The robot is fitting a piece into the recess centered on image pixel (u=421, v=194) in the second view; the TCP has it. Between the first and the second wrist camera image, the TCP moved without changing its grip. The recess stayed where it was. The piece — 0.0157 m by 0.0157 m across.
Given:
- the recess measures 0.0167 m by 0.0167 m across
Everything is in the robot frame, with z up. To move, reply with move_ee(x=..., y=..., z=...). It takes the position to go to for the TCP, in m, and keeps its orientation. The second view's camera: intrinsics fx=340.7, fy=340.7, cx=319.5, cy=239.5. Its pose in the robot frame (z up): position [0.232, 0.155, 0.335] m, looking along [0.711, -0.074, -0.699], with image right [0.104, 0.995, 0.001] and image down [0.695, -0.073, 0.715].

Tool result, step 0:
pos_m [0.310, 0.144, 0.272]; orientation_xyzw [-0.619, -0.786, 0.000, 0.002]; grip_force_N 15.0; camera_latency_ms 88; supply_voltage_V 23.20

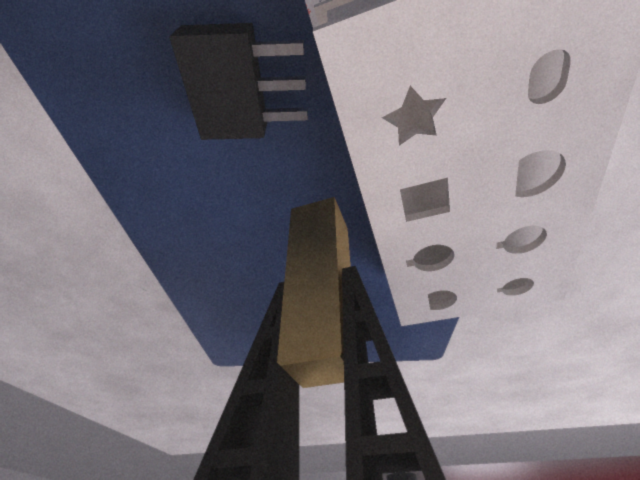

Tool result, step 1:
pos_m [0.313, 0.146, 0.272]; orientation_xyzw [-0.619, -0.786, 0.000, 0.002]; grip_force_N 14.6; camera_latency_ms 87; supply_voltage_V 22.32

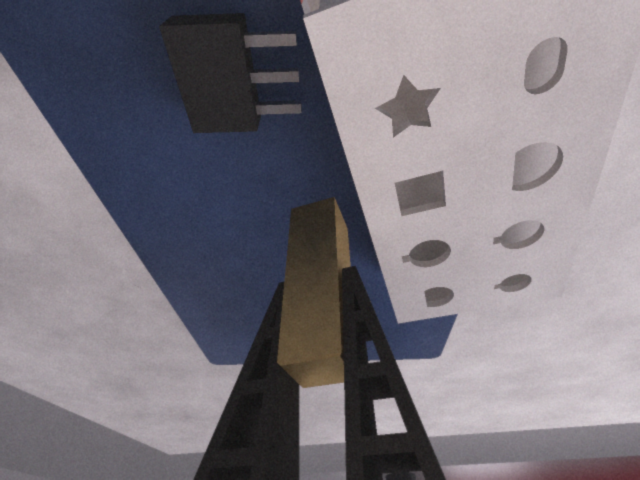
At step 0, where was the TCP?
[0.310, 0.144, 0.272]

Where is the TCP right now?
[0.313, 0.146, 0.272]
